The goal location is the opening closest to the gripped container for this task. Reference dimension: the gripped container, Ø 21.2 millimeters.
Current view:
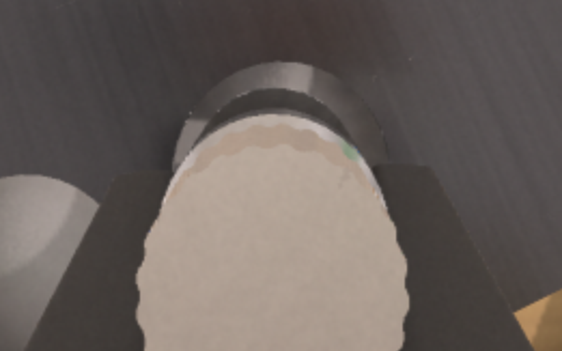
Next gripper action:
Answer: It's lined up and straight, so slide it straight in.
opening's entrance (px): (281, 176)
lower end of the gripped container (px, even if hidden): (274, 171)
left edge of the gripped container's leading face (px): (208, 171)

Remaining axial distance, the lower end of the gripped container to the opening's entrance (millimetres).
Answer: Unclear from nearly end-on: probably 0 to 8 mm. A side view would help.
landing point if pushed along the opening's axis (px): (274, 170)
